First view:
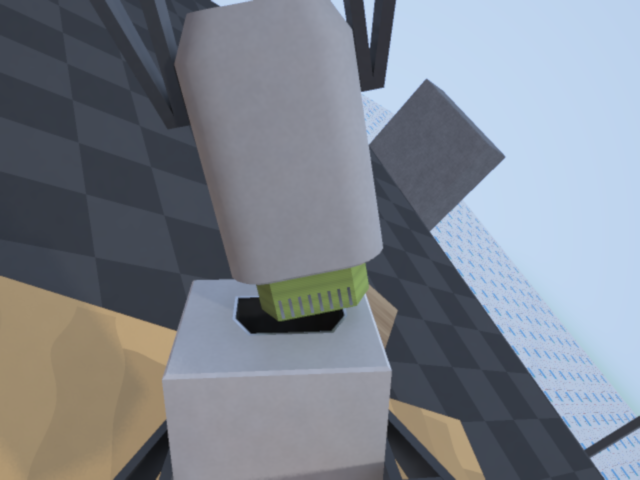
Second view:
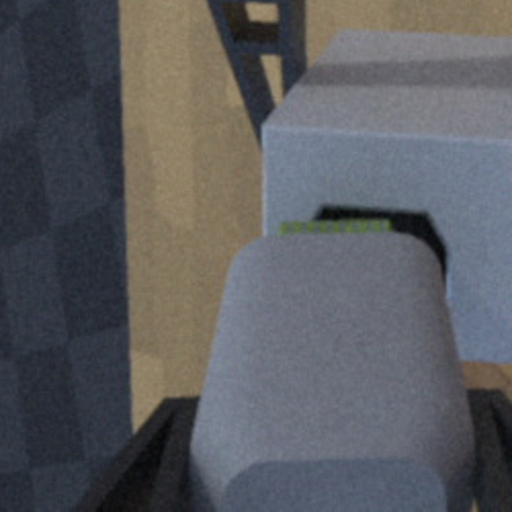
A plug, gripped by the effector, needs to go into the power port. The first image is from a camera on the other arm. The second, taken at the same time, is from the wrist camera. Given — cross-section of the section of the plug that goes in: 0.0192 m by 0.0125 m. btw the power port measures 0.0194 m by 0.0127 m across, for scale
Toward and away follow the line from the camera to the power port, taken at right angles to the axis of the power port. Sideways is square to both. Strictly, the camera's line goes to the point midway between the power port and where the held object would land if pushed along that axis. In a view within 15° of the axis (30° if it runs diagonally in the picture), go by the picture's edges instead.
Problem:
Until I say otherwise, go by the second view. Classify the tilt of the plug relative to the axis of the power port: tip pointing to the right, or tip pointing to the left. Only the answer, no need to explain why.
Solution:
left
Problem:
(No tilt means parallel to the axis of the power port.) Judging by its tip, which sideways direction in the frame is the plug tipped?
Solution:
Left
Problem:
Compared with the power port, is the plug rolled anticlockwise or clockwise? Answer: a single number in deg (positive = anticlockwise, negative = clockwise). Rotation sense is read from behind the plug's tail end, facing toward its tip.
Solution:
0
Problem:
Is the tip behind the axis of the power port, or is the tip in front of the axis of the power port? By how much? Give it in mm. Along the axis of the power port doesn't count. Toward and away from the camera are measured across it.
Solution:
1.6 mm behind
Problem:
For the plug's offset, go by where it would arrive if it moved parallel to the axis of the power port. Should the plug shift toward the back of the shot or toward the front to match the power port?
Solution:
Toward the front
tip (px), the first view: [315, 296]
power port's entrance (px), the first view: [290, 313]
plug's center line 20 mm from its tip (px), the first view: [293, 191]
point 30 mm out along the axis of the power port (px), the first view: [289, 148]
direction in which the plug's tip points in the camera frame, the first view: [0.17, 0.91, 0.39]
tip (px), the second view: [335, 264]
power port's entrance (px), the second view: [374, 255]
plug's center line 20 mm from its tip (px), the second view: [334, 346]
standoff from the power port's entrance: 3.3 mm
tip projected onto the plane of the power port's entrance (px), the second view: [340, 253]
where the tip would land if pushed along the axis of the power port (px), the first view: [315, 312]
